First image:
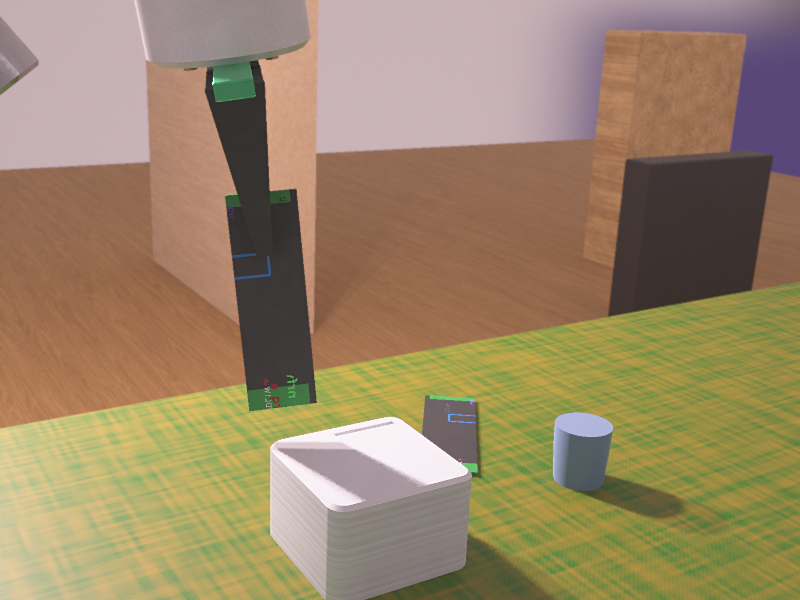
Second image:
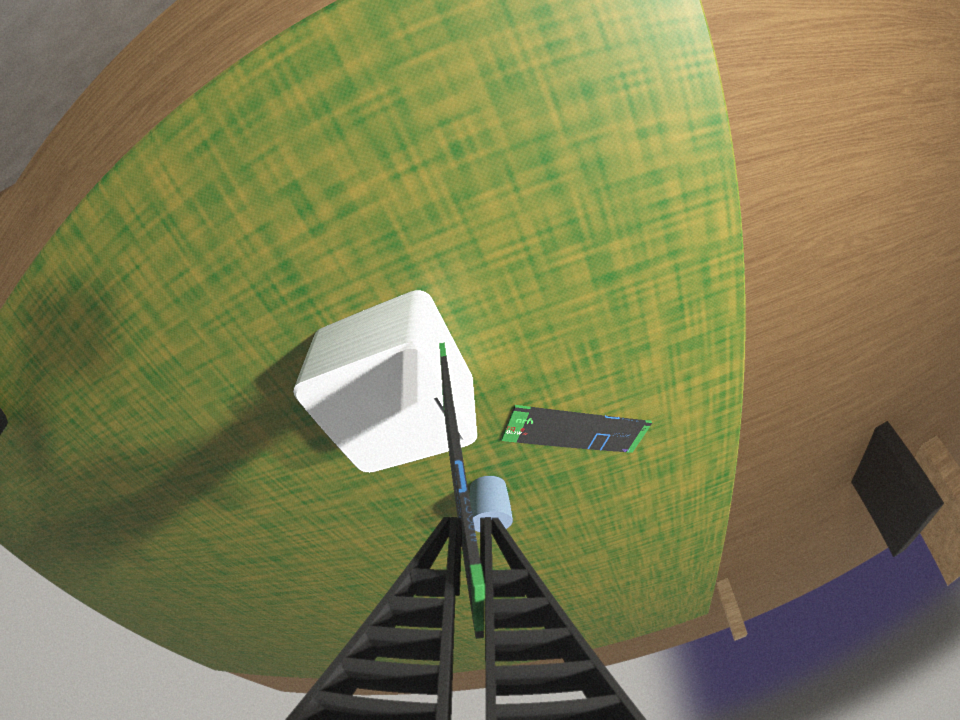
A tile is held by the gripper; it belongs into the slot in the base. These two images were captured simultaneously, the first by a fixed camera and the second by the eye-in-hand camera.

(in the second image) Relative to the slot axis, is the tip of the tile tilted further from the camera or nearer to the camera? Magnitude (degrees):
further, 6°
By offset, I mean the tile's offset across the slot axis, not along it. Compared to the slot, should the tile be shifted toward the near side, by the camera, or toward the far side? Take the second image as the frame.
Toward the far side, 35 mm.
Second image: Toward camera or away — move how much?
35 mm away from the camera.
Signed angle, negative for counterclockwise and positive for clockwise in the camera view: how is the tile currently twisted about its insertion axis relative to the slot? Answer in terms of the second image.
21°
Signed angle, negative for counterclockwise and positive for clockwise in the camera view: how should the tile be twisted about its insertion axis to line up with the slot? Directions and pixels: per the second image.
-21°
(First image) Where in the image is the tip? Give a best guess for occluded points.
[283, 406]
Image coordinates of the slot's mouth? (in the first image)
[364, 428]
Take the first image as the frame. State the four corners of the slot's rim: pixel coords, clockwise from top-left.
[333, 433], [392, 421], [395, 423], [336, 436]
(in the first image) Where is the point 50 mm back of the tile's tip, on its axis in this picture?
[271, 290]
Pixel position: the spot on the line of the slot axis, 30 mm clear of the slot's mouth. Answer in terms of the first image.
[366, 363]
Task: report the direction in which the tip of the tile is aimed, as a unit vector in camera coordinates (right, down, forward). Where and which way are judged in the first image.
[0.07, 0.97, 0.24]
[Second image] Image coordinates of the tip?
[443, 376]
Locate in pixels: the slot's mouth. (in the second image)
[448, 420]
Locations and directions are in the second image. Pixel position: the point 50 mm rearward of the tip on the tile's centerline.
[458, 480]
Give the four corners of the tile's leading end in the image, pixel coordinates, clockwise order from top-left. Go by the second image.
[438, 342], [444, 341], [448, 406], [443, 407]
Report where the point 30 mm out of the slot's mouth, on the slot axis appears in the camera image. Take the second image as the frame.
[449, 476]
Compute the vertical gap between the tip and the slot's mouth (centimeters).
1.2 cm
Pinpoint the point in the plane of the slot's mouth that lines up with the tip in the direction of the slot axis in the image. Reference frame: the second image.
[443, 356]
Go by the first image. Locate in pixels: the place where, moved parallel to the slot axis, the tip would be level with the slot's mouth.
[283, 431]
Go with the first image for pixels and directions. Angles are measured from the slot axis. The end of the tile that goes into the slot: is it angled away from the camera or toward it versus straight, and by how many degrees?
Toward the camera, 4°
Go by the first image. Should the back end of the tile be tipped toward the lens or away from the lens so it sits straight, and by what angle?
Toward the lens, 4°
